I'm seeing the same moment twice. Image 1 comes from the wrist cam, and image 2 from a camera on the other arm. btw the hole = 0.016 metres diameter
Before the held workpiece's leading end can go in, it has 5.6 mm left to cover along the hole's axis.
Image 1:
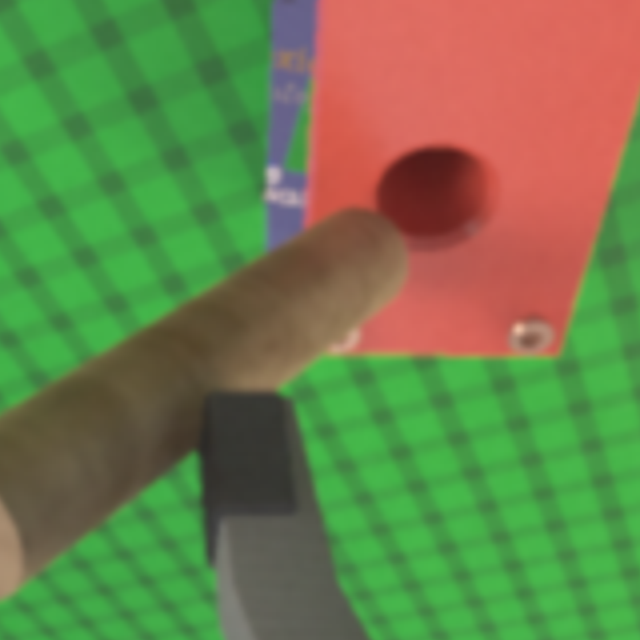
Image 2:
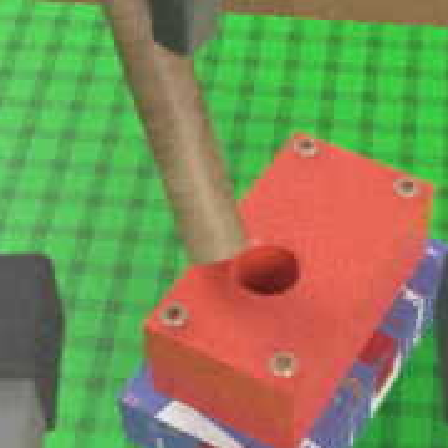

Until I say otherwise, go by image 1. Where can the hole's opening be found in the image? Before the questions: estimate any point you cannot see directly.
[431, 199]
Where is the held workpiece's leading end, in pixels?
[357, 260]
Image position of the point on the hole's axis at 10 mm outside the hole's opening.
[435, 246]
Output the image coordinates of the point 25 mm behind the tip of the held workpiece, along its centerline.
[272, 318]
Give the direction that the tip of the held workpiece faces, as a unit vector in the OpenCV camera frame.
[0.58, -0.47, 0.66]
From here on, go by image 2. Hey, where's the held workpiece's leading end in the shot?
[218, 252]
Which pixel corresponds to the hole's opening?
[267, 265]
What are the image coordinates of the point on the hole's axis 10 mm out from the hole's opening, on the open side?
[267, 238]
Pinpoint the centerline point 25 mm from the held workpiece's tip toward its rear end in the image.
[186, 152]
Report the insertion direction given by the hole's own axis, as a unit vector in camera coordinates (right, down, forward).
[0.00, 0.55, 0.84]
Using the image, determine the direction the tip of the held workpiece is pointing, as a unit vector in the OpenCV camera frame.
[0.27, 0.87, 0.41]
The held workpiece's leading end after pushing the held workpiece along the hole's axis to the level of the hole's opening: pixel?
[219, 267]
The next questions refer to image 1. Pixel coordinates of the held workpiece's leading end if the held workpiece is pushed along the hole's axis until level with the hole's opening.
[357, 235]
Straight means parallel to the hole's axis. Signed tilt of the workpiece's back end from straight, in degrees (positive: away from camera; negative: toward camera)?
-24°
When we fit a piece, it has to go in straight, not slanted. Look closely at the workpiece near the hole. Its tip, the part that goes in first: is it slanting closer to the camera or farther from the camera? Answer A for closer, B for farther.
B
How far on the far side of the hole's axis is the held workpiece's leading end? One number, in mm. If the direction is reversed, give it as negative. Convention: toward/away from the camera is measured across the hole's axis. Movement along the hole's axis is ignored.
4.7
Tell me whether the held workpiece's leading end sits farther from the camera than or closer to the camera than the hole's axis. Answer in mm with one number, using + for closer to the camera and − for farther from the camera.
-4.7
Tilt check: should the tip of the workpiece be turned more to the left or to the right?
left
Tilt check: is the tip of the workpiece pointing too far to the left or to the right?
right
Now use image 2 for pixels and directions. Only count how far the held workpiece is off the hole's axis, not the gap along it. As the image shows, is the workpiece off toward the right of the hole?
No
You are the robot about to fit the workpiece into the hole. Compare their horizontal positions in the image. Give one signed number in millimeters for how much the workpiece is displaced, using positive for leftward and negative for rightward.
+11.8 mm
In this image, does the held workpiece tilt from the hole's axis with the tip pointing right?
Yes
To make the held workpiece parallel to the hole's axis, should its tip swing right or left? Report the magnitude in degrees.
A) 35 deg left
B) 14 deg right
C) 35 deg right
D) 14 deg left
D
